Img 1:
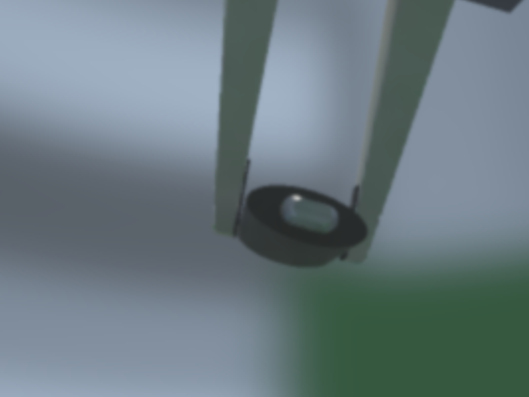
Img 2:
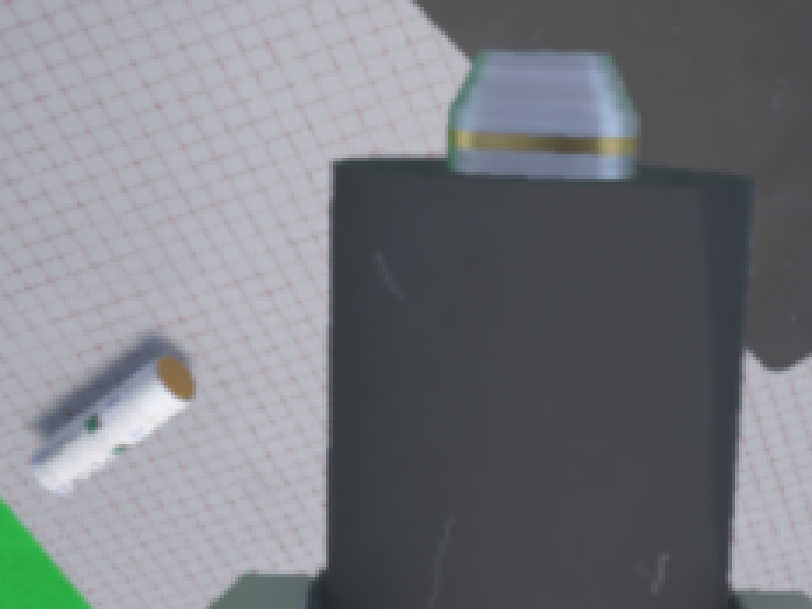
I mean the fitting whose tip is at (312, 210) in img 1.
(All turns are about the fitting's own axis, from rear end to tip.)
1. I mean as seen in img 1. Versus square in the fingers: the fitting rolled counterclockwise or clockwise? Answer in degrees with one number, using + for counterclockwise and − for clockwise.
-4
